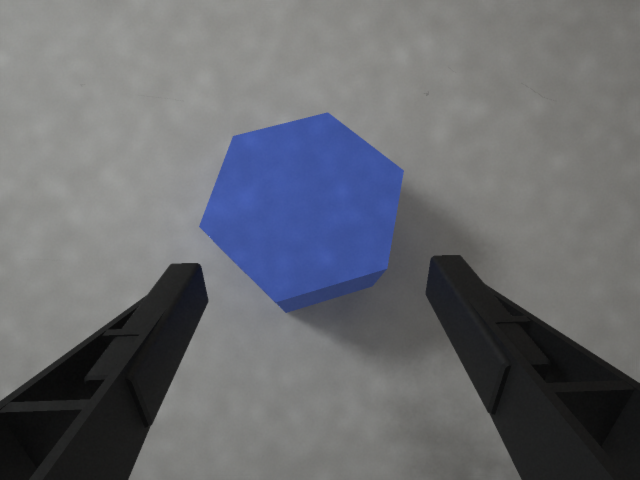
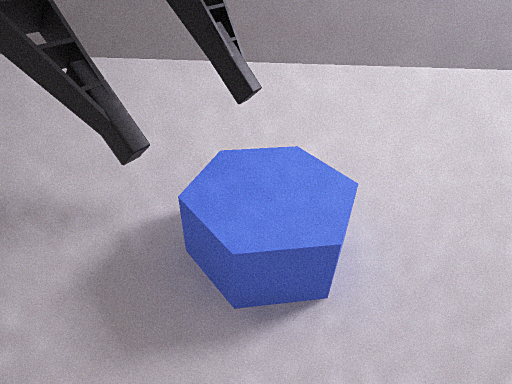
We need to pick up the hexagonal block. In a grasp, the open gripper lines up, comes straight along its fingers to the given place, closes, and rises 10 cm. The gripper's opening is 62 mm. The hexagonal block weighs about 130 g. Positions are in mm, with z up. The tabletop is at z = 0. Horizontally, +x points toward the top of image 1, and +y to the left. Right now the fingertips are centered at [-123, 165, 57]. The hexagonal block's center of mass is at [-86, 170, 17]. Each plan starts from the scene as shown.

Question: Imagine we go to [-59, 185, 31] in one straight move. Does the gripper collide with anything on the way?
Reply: Yes.

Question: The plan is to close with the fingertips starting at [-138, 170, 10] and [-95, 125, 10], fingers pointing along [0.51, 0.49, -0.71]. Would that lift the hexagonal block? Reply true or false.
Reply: false

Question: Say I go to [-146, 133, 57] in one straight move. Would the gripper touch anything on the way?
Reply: No.

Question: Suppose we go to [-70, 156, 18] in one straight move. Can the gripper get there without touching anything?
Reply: No

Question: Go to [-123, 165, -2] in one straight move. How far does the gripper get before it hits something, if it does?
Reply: About 53 mm
